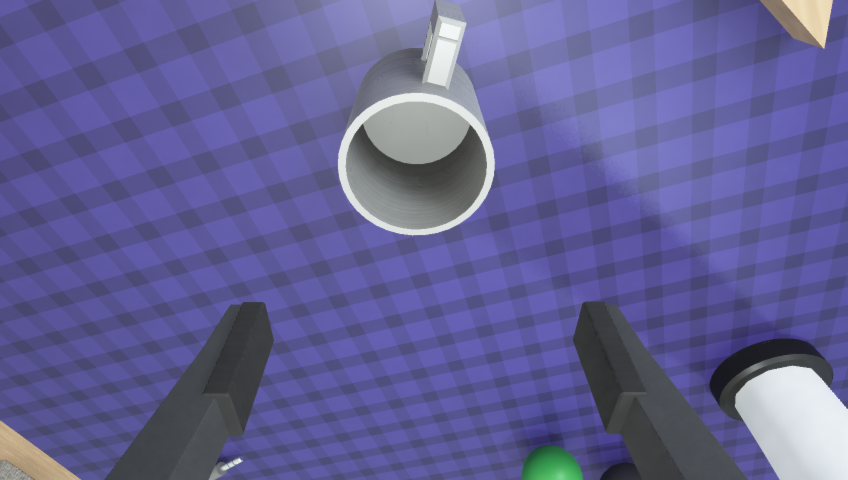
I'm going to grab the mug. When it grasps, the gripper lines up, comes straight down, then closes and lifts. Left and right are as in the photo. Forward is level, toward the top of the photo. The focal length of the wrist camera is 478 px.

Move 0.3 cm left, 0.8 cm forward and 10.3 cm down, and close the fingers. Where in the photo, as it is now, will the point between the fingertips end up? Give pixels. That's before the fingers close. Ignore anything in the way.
(415, 152)

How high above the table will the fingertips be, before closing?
6.8 cm

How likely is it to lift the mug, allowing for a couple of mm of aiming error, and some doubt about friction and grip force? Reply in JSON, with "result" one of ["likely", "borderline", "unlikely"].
{"result": "likely"}

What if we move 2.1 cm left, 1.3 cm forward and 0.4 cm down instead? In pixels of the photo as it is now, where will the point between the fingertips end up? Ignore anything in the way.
(351, 278)

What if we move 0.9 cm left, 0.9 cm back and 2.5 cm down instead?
(398, 289)

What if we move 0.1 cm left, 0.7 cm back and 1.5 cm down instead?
(421, 304)

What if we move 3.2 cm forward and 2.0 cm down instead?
(423, 196)
